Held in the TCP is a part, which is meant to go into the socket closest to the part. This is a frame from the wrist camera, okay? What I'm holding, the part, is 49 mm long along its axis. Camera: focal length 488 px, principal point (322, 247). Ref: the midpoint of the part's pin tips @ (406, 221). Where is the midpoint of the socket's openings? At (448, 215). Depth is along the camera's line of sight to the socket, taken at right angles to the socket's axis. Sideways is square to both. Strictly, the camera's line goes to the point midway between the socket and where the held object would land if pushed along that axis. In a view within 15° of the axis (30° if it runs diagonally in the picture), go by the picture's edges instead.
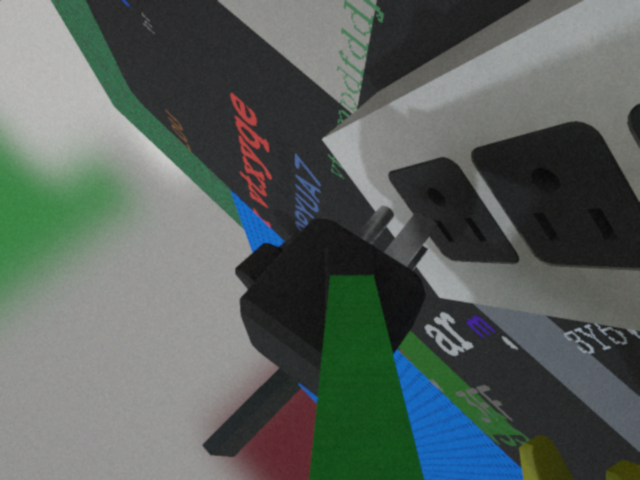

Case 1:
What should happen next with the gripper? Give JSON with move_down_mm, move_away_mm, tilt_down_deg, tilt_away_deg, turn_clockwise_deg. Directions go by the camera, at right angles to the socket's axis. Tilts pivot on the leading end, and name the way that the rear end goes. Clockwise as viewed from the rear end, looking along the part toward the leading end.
{"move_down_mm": 6.6, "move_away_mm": -7.7, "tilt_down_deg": -6, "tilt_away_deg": 7, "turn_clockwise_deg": 37}
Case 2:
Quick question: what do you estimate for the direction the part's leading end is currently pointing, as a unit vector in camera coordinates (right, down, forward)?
[0.60, -0.69, 0.40]
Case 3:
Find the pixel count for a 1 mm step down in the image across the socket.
3.9
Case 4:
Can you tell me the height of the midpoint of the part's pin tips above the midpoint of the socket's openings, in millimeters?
6.0 mm
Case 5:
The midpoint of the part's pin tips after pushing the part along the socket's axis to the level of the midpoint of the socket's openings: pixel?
(420, 207)
